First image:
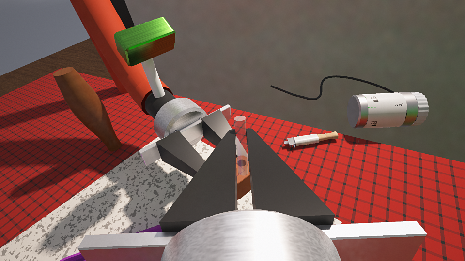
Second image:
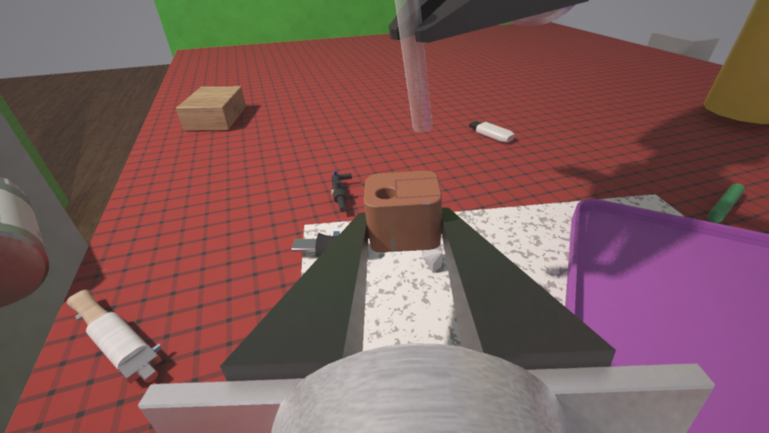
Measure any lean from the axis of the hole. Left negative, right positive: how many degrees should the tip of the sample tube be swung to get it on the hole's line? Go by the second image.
-6°
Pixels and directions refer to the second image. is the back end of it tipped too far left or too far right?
left
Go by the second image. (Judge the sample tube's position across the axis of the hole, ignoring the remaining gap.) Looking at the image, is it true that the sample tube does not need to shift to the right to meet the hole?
Yes
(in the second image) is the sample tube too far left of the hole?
no
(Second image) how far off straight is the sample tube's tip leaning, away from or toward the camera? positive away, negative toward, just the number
+7°
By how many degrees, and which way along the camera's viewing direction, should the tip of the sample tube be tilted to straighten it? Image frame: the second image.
7° toward the camera
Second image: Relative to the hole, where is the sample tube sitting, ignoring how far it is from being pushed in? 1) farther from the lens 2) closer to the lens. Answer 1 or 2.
1
